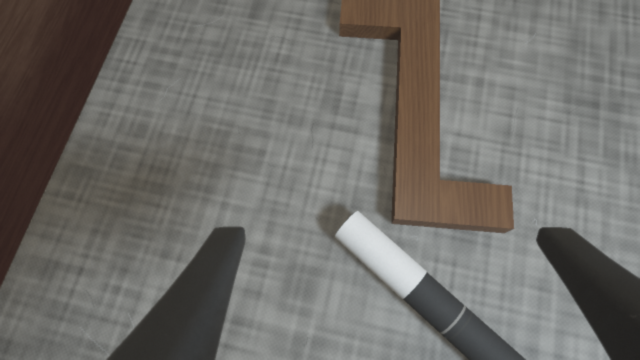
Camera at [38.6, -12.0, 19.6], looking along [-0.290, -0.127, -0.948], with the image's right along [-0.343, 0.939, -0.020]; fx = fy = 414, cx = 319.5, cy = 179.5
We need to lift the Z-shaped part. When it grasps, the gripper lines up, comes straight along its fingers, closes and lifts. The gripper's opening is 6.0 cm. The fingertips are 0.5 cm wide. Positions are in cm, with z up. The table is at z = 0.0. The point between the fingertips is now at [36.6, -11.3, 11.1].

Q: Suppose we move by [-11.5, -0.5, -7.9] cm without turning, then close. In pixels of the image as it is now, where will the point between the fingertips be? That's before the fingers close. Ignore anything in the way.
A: [428, 34]

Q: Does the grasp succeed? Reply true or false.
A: false
